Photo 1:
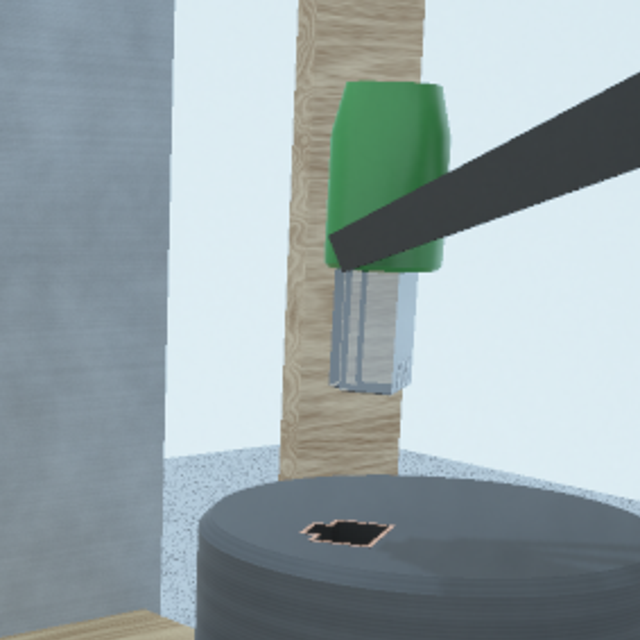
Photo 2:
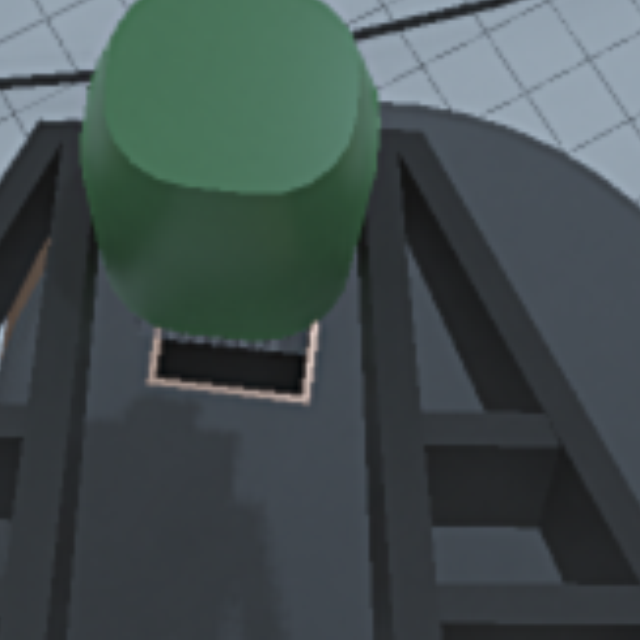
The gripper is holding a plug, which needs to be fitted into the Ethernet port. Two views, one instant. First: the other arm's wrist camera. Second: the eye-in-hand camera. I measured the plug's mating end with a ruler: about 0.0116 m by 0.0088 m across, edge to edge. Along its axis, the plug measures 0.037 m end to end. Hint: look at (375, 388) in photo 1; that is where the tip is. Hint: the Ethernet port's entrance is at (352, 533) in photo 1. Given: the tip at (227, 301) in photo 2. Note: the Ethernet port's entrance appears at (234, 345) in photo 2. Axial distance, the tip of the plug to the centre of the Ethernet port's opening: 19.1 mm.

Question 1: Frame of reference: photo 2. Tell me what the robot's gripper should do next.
Shift the plug 2.0 mm toward the top of the picture. Then push it straight in.

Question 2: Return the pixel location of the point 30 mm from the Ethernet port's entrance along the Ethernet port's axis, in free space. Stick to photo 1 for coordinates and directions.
(364, 300)

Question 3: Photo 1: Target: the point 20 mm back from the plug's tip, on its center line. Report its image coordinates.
(385, 227)

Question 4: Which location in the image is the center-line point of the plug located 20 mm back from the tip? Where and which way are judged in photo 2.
(229, 203)

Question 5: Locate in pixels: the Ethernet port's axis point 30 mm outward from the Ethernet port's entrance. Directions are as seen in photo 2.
(233, 221)

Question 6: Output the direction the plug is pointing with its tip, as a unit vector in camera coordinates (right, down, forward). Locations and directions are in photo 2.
[-0.05, 0.26, 0.97]

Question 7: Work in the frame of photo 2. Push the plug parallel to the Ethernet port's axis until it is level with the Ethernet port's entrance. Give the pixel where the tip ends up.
(228, 369)

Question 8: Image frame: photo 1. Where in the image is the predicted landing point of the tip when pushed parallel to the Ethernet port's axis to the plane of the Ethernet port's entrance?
(367, 535)
